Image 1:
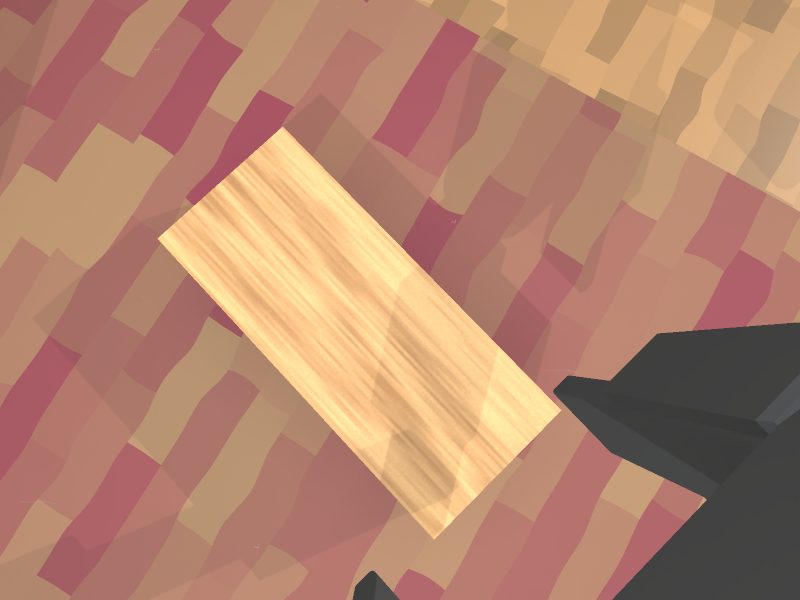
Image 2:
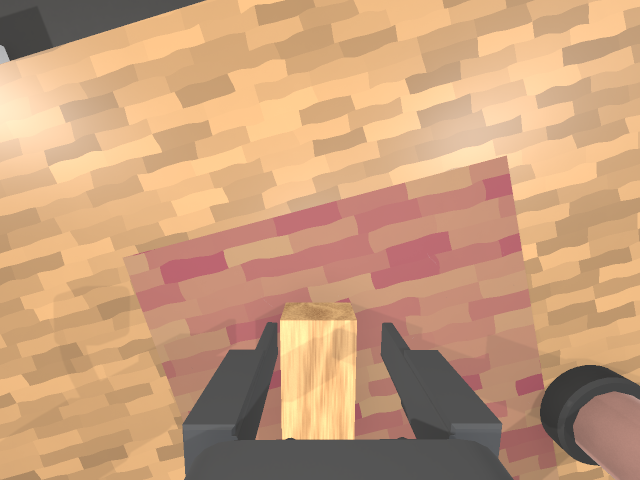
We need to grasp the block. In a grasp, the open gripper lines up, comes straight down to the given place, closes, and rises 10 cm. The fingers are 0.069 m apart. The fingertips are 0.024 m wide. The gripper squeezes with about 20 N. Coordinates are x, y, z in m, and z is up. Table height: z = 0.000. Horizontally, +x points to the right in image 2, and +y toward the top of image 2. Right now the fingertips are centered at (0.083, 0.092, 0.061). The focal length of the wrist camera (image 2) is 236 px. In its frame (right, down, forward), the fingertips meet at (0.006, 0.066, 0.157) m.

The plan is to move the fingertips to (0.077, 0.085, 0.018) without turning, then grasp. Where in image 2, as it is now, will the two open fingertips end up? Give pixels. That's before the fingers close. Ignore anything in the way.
(278, 320) and (360, 320)

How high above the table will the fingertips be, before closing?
0.018 m

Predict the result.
It's held firmly, and lifts cleanly.

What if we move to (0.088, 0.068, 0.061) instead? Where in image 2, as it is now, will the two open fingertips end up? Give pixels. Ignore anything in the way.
(286, 372) and (387, 372)

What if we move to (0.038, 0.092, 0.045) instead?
(218, 328) and (313, 328)
